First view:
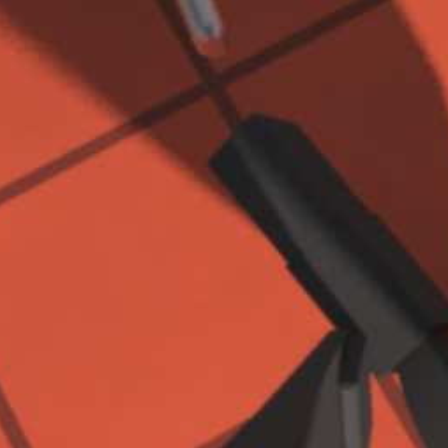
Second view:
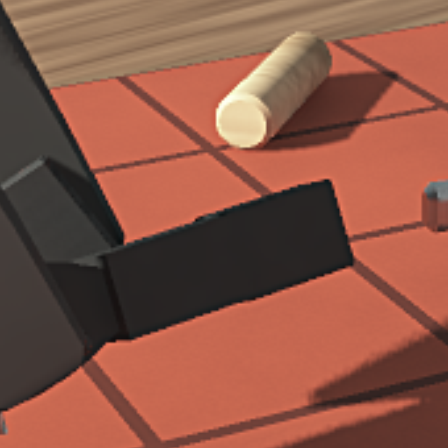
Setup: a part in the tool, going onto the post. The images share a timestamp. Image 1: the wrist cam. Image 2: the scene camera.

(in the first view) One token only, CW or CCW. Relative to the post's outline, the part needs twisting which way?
CW
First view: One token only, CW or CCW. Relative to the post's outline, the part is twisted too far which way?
CCW
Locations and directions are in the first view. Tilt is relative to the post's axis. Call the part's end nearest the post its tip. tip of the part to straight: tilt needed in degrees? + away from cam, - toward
+2°
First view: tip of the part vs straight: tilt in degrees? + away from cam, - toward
-2°
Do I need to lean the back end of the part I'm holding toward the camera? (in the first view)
Yes.
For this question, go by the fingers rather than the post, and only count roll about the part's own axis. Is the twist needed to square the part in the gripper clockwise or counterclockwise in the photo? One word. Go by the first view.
clockwise
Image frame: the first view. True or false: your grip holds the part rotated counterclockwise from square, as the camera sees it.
True
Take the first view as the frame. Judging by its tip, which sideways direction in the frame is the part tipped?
Left
